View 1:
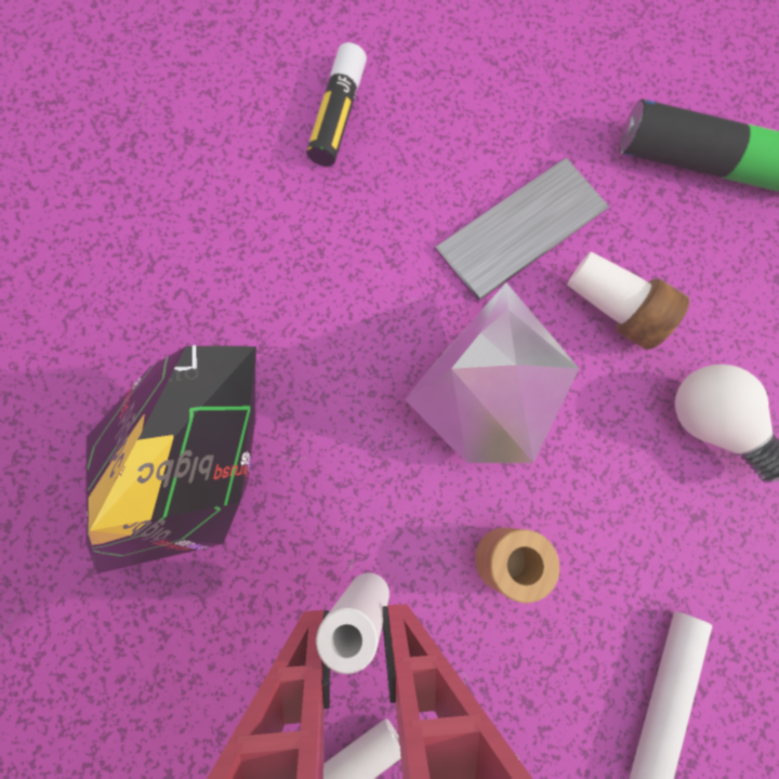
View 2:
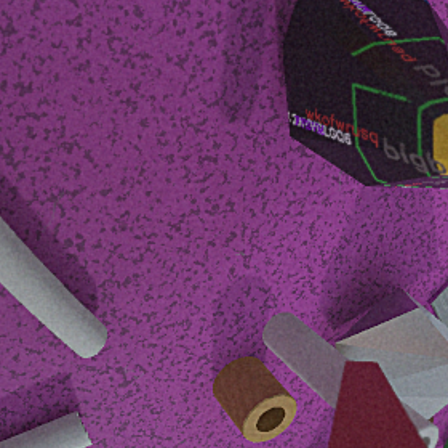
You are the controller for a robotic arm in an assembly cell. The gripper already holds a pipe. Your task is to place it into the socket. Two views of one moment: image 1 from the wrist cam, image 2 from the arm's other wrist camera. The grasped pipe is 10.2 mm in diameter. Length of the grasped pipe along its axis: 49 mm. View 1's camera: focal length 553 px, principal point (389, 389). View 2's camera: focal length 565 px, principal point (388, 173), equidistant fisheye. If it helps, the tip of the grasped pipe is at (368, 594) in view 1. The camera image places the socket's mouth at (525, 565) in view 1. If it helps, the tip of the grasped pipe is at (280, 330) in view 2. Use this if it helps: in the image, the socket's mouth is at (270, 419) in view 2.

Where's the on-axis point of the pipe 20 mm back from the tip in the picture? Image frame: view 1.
(361, 608)
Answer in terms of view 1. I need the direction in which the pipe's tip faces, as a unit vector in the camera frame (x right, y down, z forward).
[0.04, 0.20, 0.98]
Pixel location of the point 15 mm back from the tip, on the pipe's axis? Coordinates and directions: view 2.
(315, 361)
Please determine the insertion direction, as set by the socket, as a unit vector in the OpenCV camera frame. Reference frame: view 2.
[-0.65, -0.37, 0.66]
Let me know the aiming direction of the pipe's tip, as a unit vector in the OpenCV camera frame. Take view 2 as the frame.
[-0.66, -0.27, 0.70]
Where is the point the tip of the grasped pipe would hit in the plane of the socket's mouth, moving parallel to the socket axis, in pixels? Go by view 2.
(260, 309)
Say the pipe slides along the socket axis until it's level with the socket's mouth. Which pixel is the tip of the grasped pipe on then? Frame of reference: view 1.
(367, 588)
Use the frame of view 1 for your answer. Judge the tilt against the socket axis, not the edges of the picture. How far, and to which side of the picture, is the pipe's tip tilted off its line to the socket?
6° to the right
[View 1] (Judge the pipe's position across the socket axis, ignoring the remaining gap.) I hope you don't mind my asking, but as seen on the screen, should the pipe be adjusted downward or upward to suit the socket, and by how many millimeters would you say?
Upward, 5.6 mm
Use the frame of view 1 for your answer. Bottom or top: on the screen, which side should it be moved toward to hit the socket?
top
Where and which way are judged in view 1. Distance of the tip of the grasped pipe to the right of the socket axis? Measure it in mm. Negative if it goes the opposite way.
-43.4
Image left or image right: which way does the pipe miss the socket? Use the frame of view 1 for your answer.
Image left
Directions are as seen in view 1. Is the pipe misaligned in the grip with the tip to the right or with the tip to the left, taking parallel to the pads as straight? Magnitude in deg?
6° right
